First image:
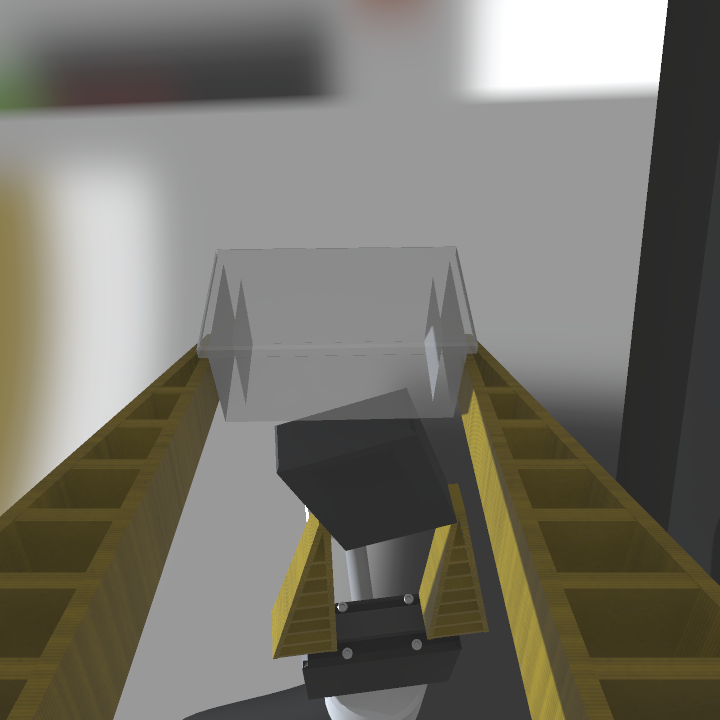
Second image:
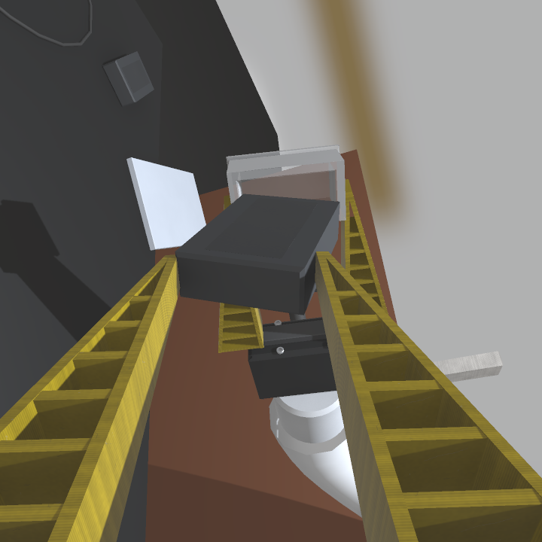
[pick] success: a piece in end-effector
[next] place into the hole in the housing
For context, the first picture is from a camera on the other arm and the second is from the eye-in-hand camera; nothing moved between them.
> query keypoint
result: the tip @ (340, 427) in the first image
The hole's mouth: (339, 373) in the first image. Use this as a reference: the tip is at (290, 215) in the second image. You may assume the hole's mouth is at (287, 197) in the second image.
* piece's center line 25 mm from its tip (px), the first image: (366, 468)
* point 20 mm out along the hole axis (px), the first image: (340, 418)
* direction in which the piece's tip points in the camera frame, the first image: [-0.30, -0.59, -0.75]
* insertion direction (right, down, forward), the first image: [0.01, -0.66, -0.75]
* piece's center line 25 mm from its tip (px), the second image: (274, 237)
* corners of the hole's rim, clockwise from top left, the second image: (237, 181), (335, 171), (336, 212), (243, 222)
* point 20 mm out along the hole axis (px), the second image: (290, 211)
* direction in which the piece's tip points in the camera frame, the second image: [0.29, -0.43, 0.85]
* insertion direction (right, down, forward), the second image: [-0.02, -0.46, 0.89]
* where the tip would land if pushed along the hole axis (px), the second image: (287, 197)
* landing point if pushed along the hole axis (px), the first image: (339, 372)
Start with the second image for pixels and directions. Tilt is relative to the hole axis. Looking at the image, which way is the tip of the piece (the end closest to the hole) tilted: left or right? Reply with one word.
right
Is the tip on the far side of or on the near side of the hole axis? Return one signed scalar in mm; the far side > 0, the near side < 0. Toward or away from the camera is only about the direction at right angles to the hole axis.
-0.1
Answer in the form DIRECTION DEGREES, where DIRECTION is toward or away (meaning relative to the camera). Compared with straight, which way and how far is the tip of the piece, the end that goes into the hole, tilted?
away 4
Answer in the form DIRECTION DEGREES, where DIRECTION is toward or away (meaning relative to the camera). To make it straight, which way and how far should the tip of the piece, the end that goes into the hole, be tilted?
toward 4
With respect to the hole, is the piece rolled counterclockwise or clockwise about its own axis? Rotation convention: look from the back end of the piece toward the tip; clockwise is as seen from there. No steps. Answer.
clockwise
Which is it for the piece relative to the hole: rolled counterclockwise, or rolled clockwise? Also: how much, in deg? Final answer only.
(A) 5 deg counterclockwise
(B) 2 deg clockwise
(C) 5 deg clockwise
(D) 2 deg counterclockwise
C
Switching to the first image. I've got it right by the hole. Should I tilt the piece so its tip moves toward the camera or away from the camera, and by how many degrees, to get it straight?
Tip away from the camera, 2°
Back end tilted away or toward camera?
away
